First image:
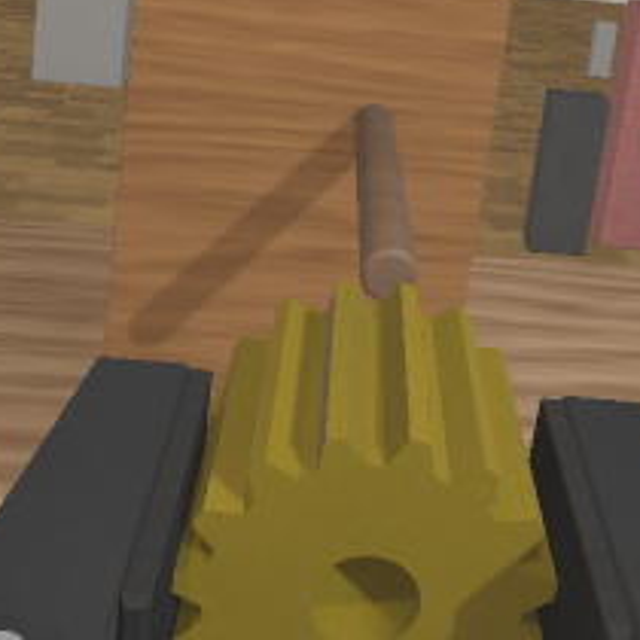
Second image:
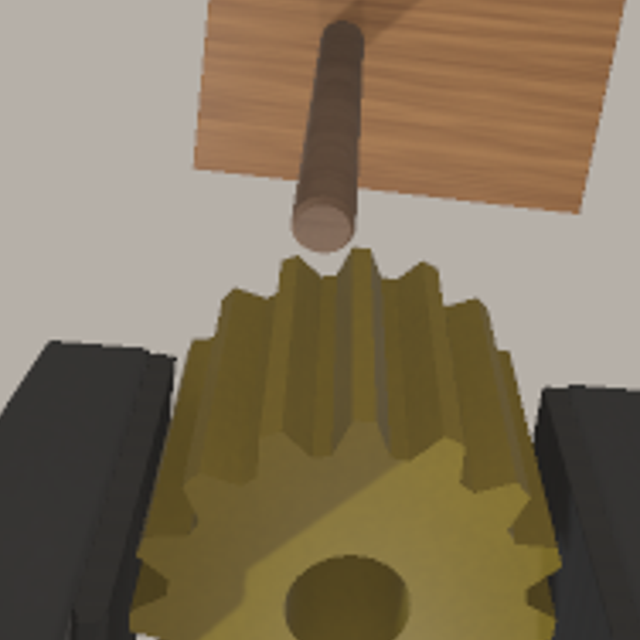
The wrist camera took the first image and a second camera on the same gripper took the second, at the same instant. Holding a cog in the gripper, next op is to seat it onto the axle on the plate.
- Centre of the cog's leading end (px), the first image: [365, 413]
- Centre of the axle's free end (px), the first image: [389, 278]
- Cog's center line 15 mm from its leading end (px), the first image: [364, 578]
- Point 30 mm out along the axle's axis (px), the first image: [411, 498]
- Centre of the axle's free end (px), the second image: [323, 229]
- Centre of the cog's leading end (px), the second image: [348, 397]
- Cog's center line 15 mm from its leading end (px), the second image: [347, 580]
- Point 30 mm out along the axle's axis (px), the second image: [295, 494]
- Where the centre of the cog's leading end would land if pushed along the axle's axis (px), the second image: [355, 232]
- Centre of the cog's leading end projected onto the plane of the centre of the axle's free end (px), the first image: [360, 276]
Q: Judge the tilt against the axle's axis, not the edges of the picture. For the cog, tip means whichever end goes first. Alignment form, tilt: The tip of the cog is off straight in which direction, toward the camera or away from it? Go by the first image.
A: The tip is off straight by 2° toward the camera.
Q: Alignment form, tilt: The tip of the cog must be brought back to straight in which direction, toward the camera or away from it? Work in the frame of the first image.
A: The tip must be brought back 2° away from the camera.
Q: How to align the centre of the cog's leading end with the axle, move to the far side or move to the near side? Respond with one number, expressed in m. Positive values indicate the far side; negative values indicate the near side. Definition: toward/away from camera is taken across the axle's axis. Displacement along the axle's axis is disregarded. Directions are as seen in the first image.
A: 0.0006
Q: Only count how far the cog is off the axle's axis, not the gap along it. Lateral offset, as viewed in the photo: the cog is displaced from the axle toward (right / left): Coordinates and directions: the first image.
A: Left
